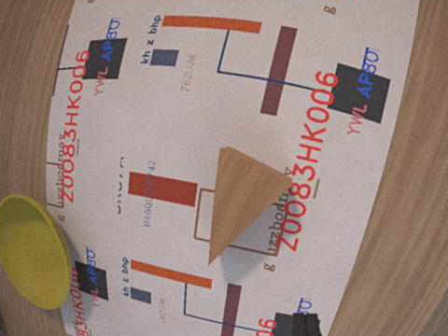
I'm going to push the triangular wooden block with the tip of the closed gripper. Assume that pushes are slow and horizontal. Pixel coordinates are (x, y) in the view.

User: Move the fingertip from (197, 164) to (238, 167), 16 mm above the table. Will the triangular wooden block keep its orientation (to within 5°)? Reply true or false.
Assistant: false

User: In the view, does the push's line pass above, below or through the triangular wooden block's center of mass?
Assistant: Above it
